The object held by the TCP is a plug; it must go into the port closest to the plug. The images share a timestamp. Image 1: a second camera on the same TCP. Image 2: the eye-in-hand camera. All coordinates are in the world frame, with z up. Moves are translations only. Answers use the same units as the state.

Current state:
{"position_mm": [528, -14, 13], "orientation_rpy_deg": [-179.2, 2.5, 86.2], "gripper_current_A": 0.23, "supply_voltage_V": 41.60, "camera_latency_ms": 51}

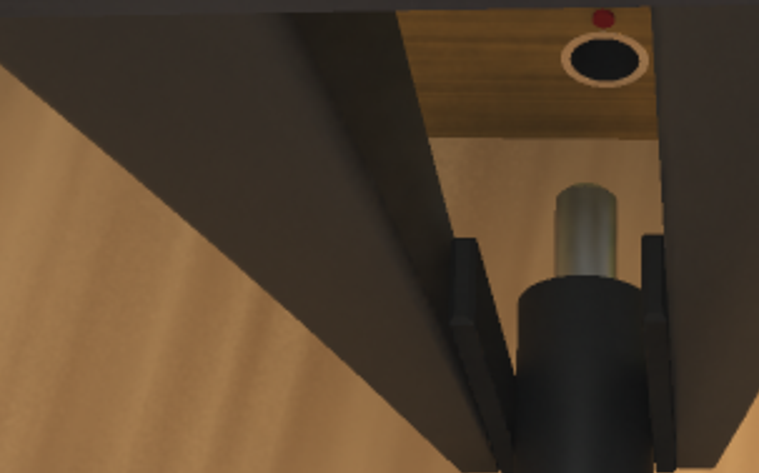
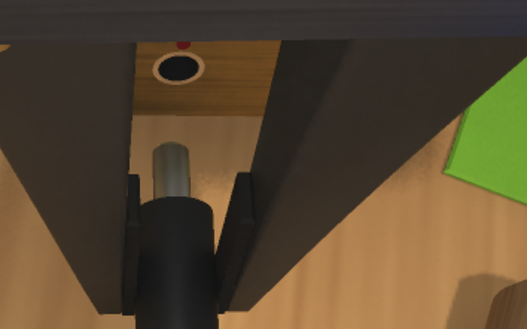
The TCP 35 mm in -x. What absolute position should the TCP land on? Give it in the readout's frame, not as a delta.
[493, -14, 13]
